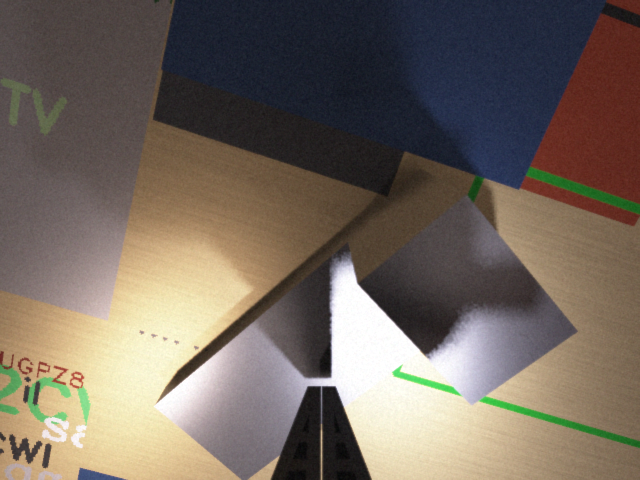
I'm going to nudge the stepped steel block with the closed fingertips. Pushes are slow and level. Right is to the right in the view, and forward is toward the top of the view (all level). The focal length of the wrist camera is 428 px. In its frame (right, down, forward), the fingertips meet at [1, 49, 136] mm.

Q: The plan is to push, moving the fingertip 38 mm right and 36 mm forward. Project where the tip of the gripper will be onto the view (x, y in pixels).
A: [451, 289]

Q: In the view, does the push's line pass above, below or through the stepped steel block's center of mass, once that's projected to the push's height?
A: Below it

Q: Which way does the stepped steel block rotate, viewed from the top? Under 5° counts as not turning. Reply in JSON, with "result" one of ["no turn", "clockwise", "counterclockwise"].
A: {"result": "counterclockwise"}
